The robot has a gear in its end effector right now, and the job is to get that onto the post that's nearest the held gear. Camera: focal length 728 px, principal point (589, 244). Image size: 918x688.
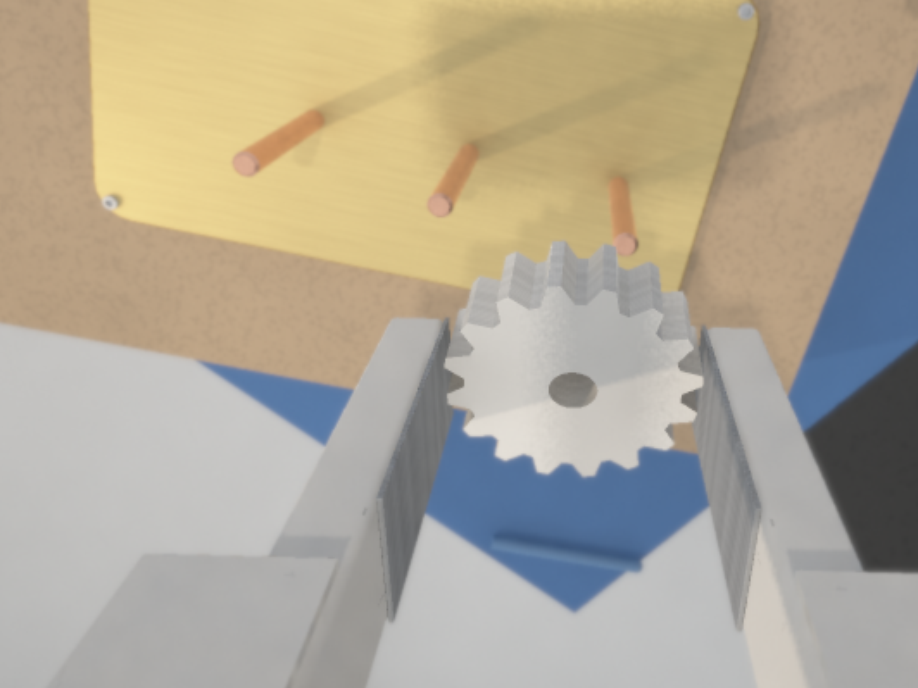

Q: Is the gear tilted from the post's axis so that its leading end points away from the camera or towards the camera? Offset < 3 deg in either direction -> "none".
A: Towards
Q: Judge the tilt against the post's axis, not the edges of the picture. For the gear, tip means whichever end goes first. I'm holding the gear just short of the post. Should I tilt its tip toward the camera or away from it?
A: Away from the camera.
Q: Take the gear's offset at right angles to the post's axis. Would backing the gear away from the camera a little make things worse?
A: No
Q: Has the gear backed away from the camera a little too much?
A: No
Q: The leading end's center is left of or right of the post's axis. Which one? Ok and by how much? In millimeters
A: Left, 11.1 mm
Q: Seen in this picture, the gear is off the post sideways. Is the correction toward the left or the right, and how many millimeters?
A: Toward the right, 11.1 mm
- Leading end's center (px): (575, 340)
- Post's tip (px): (625, 245)
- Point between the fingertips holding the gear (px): (574, 370)
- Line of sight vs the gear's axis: 41 deg
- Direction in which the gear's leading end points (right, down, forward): [0.02, -0.55, 0.84]
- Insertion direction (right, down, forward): [0.00, -0.38, 0.92]
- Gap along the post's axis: 46.6 mm
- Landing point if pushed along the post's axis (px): (579, 241)
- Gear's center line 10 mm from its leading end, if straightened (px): (574, 371)
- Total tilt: 11 deg
